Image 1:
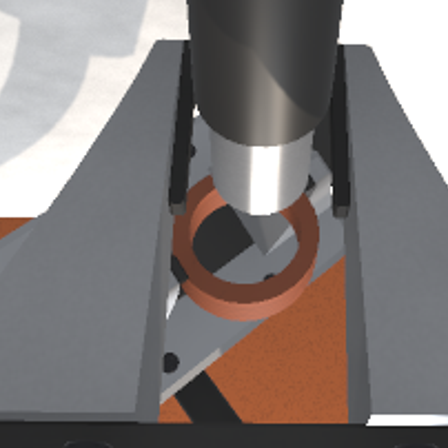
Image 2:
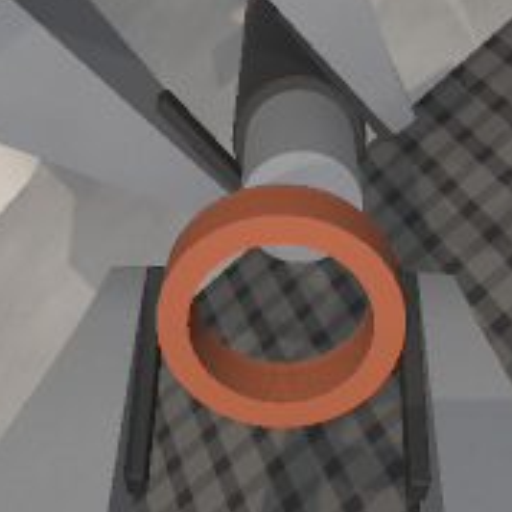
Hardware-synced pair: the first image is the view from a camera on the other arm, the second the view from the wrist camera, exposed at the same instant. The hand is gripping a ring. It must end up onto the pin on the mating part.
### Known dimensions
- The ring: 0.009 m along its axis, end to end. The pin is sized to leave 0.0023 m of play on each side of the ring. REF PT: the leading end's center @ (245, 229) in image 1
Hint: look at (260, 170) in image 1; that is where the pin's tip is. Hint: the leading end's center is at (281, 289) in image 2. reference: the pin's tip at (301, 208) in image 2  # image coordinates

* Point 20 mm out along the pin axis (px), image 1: (259, 221)
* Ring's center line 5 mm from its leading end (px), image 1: (245, 241)
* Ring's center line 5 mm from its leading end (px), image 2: (281, 309)
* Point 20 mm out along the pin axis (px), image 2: (303, 276)
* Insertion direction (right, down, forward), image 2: [-0.01, -0.43, 0.90]
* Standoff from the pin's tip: 21.7 mm
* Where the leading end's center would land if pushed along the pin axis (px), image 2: (282, 213)
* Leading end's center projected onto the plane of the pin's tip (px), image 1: (245, 174)

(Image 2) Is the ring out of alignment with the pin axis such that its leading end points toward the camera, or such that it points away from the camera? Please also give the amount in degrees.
0.2° toward

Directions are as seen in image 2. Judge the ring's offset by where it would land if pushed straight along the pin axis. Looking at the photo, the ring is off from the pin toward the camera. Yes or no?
No

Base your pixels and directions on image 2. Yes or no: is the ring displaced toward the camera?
No
